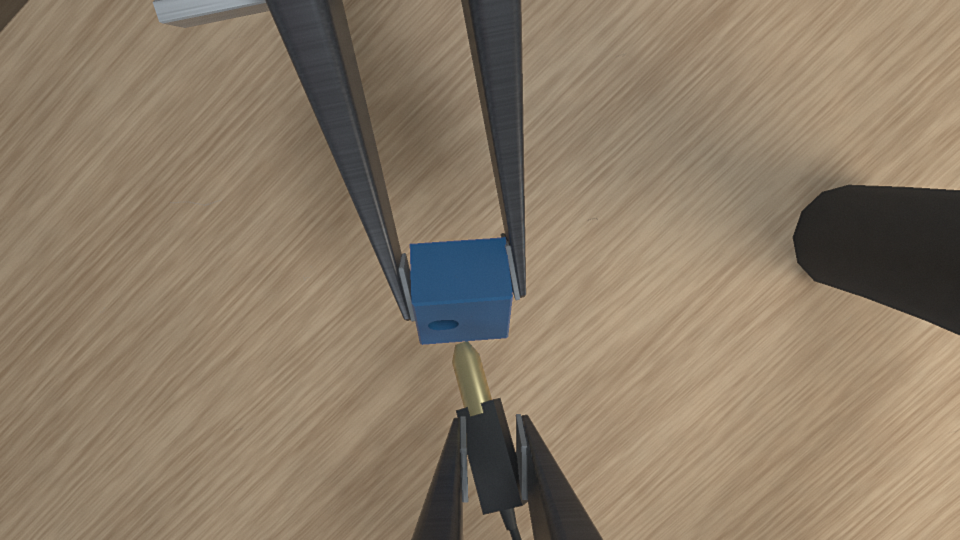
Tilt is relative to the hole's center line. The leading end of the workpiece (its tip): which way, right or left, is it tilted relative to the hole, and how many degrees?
Left, 11°
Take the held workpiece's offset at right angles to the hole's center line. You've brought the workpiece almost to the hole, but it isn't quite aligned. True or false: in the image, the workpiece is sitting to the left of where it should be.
False
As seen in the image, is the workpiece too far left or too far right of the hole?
Too far right
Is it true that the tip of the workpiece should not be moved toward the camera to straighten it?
Yes
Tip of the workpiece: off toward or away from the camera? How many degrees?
Toward, 16°
